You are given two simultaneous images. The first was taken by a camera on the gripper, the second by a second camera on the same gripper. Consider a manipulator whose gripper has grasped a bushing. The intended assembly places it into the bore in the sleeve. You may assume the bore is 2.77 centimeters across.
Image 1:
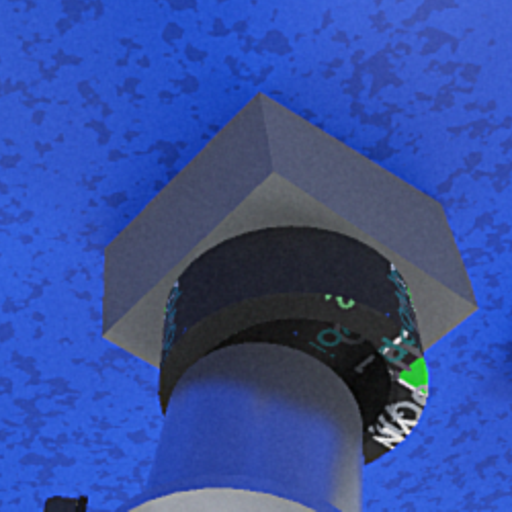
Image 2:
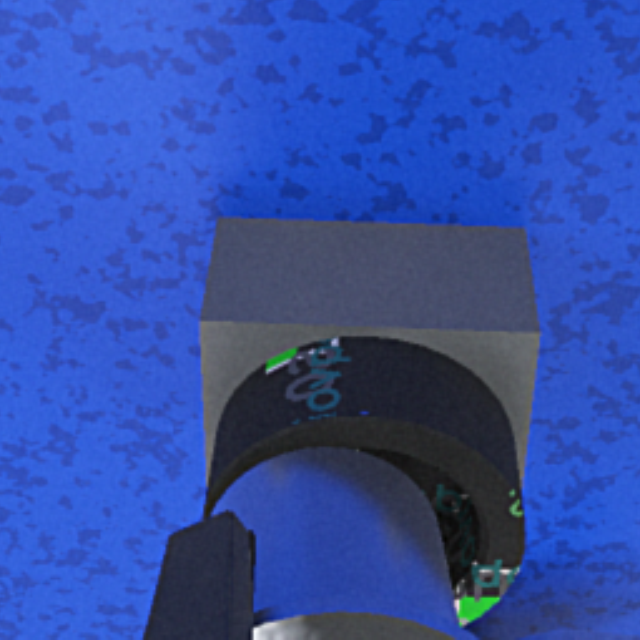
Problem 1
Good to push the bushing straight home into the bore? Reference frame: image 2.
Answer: No. Tilt the bushing's rear end 5° left and 13° away from the camera, pivoting on its leading end. Shift the bushing 4.7 mm right and 1.6 mm away from the camera. Then slide it straight in.
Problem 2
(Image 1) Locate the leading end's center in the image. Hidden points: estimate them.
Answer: x=263, y=427
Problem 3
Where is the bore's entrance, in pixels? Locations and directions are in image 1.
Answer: x=293, y=395
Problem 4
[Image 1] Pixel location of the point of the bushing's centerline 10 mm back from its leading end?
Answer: x=256, y=480
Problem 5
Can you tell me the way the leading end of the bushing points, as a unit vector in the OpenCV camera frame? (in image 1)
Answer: [0.11, -0.28, 0.95]
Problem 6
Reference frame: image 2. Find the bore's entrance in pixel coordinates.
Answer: x=363, y=541
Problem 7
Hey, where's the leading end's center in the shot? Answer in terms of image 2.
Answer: x=322, y=553
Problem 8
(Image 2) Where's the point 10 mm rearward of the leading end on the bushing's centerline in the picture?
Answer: x=326, y=615
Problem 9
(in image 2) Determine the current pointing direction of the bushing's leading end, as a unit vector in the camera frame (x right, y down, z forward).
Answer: [-0.05, -0.24, 0.97]
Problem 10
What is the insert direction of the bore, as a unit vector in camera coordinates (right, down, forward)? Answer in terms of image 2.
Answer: [0.04, -0.44, 0.89]
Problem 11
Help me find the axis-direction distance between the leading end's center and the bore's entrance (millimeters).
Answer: 3.3 mm
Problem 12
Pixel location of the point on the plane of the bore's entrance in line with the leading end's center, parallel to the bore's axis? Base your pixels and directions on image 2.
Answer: x=323, y=529
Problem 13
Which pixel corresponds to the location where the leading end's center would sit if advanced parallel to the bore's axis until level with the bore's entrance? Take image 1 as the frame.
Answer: x=263, y=408
